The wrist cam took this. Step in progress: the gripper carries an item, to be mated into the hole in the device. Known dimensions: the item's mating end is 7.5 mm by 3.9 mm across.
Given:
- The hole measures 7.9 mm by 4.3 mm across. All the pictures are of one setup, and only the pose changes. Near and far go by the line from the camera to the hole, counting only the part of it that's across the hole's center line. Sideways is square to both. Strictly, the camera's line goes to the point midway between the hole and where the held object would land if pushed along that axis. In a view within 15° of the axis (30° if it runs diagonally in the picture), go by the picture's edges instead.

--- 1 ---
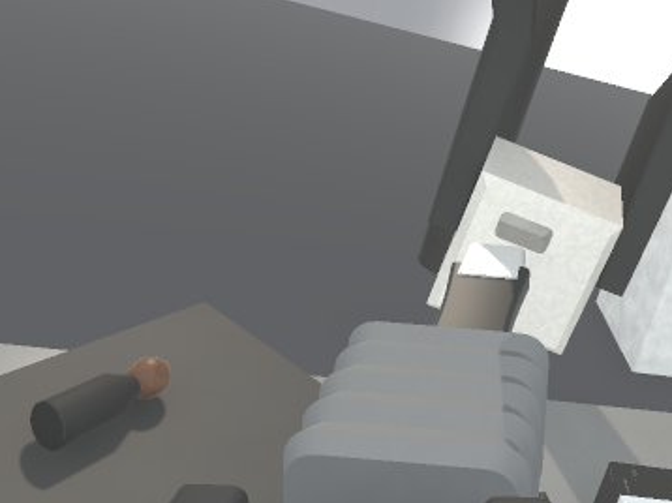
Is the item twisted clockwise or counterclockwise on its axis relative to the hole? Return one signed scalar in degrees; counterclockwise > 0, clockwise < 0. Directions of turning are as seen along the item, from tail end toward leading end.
19
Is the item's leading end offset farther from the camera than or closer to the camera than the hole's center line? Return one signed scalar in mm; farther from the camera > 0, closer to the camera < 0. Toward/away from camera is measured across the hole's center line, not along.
-0.8
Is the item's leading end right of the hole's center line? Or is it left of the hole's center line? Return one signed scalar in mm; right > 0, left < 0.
-2.8
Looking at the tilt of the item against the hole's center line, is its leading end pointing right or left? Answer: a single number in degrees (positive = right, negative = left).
2

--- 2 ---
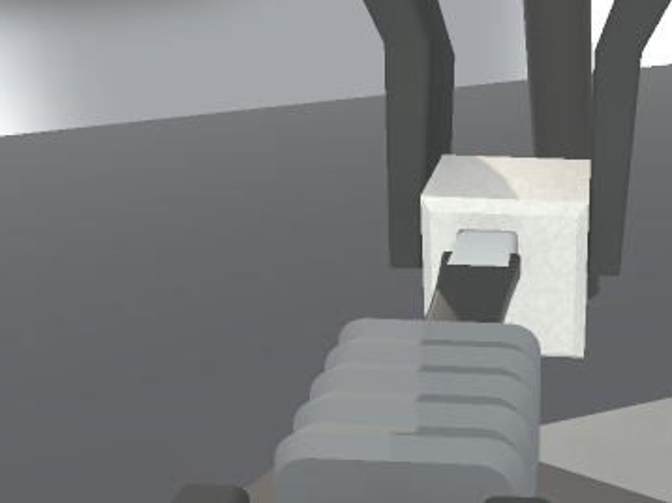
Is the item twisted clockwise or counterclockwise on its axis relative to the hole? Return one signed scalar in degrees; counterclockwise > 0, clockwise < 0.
0
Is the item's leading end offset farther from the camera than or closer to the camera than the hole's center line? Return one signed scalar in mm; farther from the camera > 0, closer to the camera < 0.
0.0
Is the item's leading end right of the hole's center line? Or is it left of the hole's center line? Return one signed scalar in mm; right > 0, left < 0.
0.0
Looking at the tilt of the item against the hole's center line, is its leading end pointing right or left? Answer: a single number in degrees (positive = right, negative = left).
0

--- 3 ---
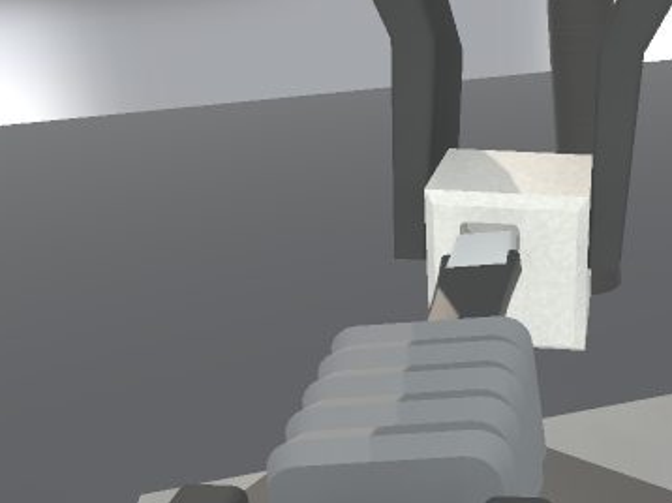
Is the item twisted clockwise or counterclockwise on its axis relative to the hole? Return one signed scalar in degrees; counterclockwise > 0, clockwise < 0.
7
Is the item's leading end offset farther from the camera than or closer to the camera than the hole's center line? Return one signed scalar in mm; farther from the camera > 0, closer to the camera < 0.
0.1
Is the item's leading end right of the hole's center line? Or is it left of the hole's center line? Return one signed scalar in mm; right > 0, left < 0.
0.1
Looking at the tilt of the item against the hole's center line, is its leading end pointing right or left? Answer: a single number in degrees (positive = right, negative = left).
-2

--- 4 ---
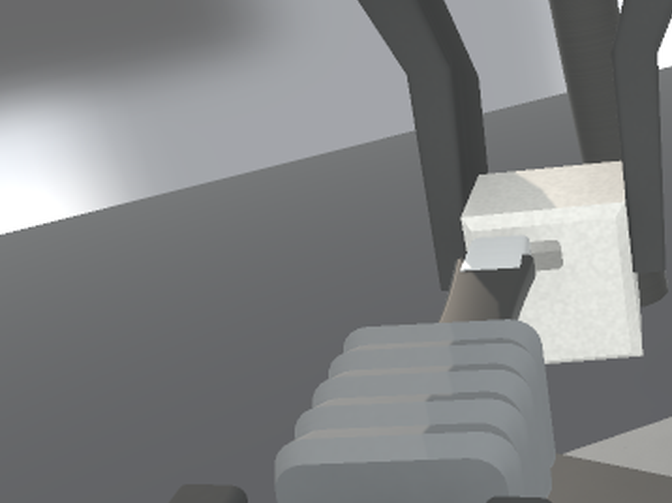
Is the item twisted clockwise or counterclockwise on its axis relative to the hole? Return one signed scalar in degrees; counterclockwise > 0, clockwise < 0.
-2
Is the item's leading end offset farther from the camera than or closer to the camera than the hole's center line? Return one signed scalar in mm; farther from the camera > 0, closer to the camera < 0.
-0.7
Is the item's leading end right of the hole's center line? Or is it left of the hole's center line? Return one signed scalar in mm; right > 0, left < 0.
-4.0
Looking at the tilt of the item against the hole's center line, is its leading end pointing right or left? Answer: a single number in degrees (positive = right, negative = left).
1

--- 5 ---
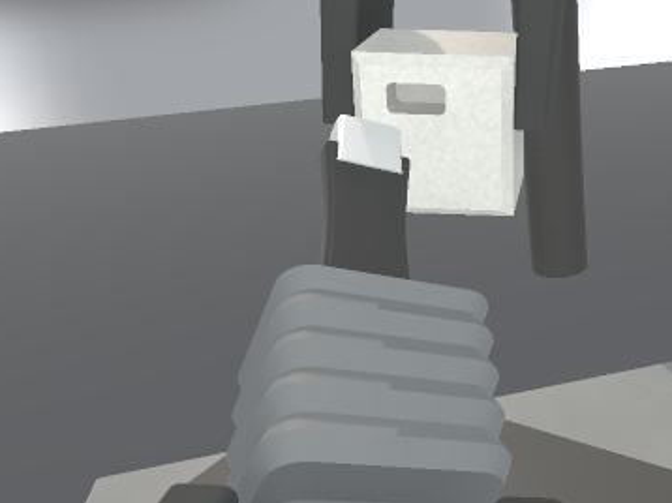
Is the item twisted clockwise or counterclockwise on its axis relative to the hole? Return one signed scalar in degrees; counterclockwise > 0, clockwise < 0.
-24
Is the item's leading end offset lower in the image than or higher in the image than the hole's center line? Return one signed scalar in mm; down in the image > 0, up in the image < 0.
0.2
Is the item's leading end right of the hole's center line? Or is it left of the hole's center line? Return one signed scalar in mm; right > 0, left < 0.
-3.1
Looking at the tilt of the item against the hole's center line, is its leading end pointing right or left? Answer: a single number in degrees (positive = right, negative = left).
-14

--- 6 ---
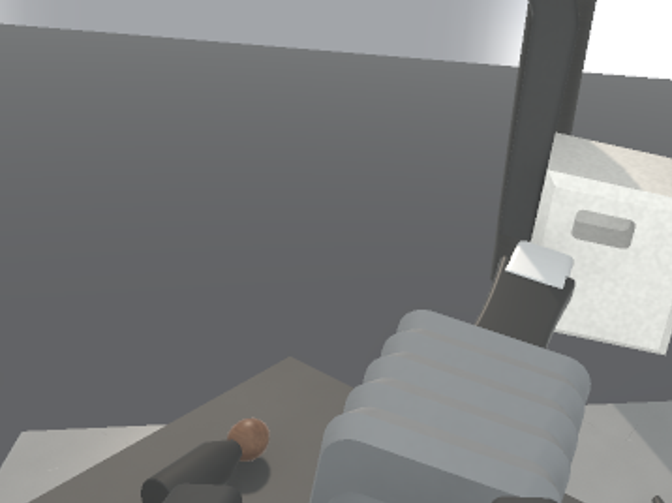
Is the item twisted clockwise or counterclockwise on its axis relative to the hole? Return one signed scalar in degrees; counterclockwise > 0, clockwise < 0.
-3
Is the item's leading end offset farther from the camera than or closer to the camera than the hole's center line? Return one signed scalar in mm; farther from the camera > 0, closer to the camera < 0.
4.0
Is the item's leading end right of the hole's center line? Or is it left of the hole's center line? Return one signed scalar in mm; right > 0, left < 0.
-7.4
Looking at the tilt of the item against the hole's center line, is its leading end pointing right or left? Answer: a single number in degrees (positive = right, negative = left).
7

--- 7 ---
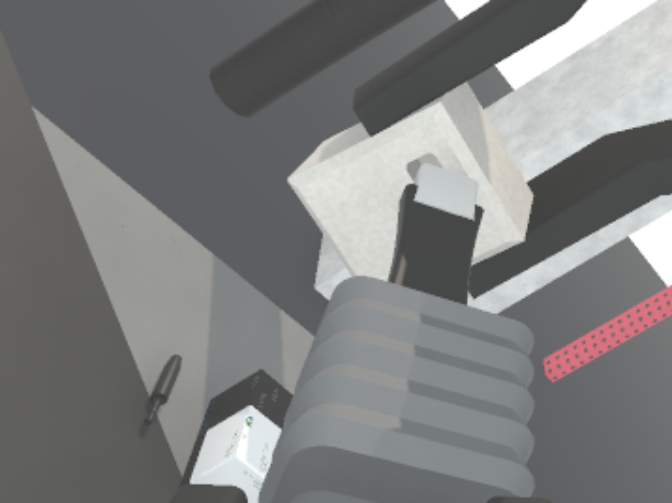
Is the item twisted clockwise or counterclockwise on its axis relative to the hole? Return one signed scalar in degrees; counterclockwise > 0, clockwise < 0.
38
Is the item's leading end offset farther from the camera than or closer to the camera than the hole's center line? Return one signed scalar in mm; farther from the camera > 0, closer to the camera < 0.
-1.7
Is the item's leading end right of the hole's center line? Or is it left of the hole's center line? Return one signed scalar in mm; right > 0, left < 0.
1.3
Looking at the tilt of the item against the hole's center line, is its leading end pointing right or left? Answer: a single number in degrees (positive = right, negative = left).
-9
